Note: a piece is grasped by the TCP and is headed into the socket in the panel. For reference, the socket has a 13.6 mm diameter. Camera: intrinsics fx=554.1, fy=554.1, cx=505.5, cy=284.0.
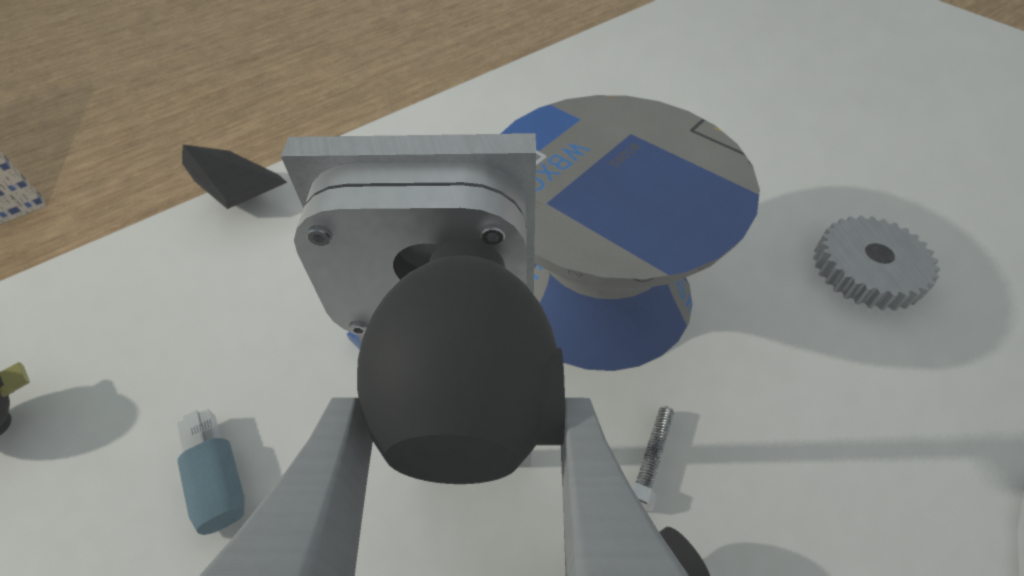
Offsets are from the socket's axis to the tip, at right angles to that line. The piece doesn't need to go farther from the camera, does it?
Yes, it does.

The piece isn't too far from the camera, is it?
No, it isn't.

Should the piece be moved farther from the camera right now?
Yes

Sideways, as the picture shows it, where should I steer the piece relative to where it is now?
Further left

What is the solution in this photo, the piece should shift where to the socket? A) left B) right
A
